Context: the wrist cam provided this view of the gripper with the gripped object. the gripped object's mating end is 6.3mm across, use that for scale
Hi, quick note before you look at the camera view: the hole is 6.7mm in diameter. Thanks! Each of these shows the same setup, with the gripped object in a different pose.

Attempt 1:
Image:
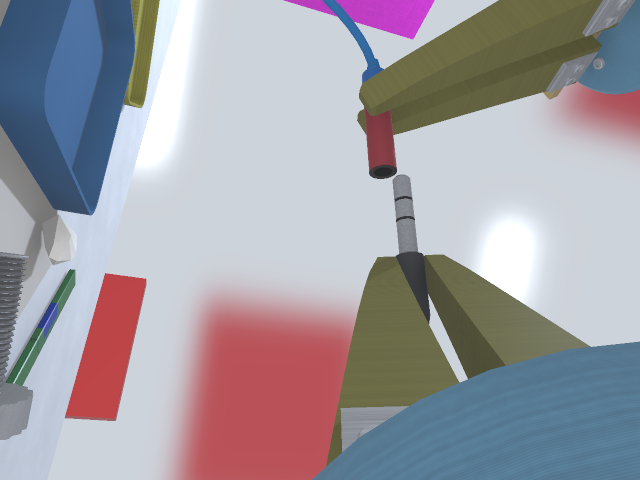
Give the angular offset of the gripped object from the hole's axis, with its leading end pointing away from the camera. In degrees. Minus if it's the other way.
-1
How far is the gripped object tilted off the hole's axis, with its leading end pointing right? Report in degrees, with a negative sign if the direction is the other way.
0

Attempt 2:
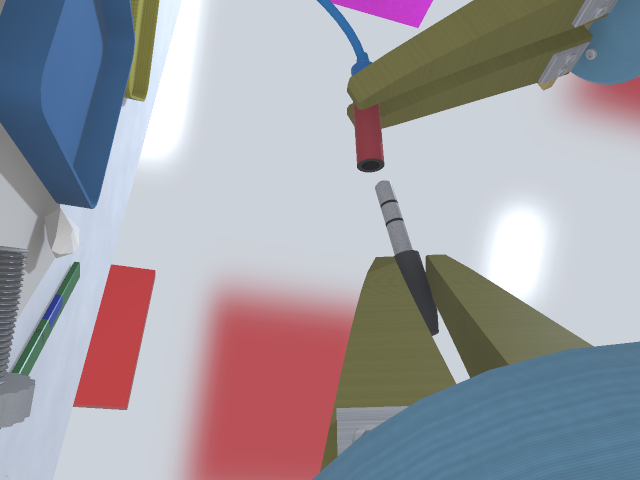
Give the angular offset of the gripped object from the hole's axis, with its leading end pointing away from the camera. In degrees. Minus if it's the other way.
+5
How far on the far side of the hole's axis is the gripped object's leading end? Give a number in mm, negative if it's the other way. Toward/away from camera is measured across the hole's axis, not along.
+3.4
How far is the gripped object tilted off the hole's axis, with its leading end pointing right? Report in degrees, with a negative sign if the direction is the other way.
-10

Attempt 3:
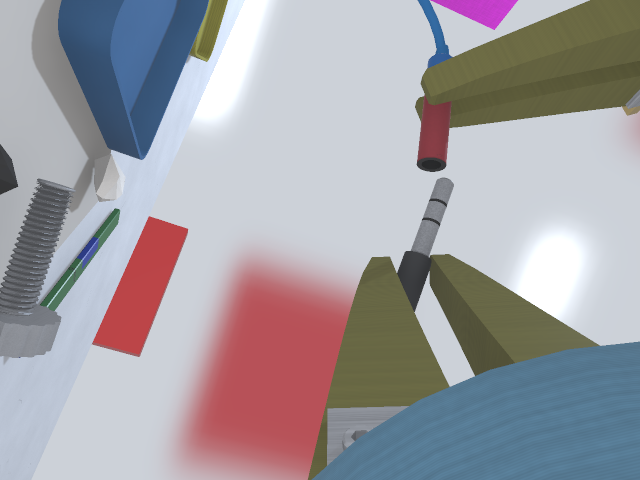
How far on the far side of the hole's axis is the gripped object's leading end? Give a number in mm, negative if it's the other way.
+5.2
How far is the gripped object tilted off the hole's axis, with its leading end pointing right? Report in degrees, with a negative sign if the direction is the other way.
+13

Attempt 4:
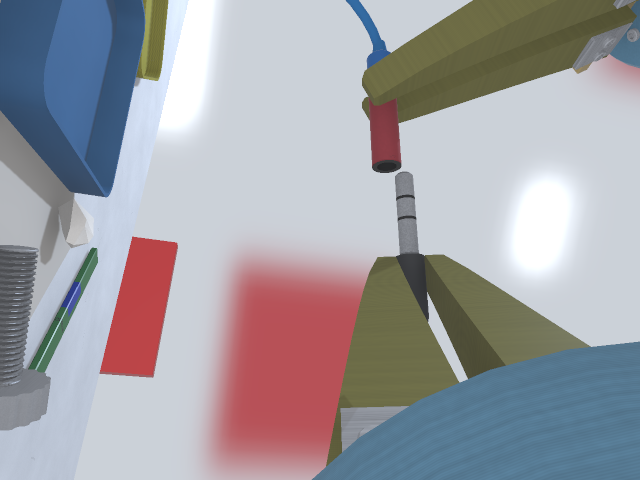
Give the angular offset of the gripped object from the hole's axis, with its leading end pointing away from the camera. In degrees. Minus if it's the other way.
-1
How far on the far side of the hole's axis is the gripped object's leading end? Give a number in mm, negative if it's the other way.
+6.8
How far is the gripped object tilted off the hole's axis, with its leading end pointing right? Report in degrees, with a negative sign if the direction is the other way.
0

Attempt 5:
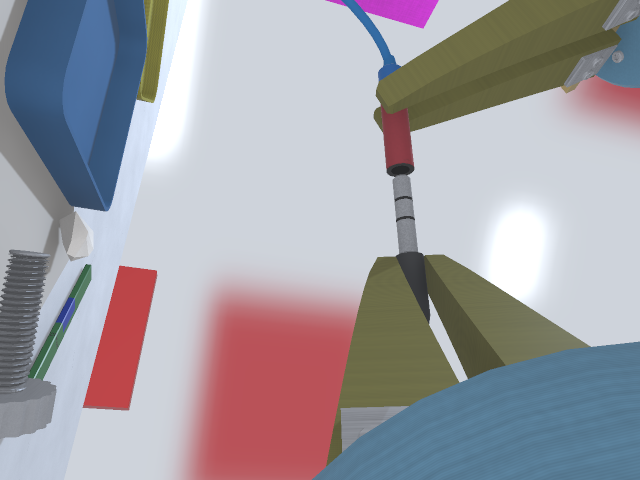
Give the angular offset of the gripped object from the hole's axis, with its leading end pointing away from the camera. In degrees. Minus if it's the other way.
0
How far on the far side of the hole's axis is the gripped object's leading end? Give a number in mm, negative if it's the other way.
0.0
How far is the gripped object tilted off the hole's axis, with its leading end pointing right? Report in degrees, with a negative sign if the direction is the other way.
0

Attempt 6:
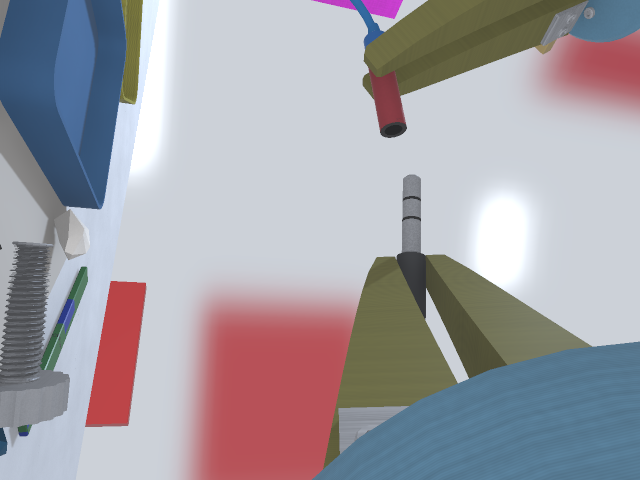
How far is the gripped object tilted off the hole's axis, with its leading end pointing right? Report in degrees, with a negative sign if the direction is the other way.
+10

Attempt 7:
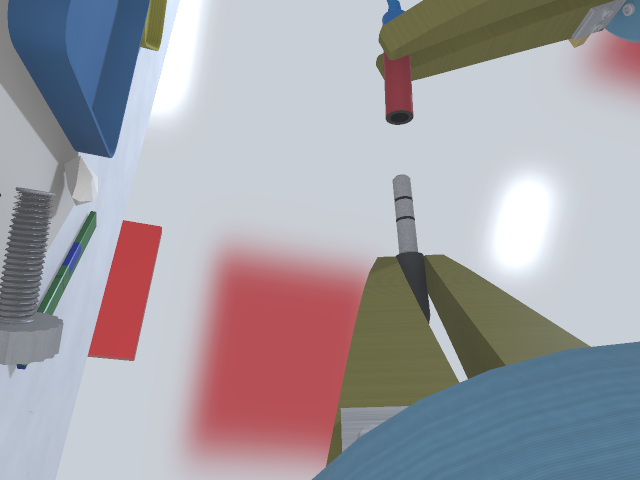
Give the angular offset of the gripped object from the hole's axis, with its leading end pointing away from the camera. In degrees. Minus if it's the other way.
+4
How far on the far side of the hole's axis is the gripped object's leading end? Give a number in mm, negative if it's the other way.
+3.7
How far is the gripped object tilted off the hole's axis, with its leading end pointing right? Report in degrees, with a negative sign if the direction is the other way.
-3

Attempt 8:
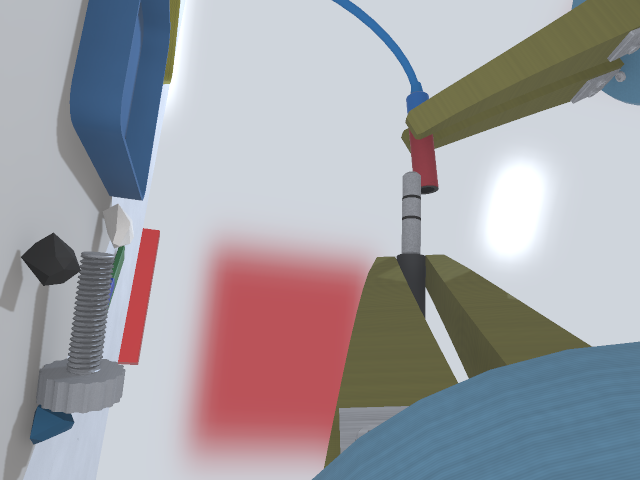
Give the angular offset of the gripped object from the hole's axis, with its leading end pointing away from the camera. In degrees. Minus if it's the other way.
+1
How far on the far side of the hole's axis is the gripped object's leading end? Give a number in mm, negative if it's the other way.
-32.4
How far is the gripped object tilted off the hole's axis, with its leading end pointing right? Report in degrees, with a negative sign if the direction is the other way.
+5
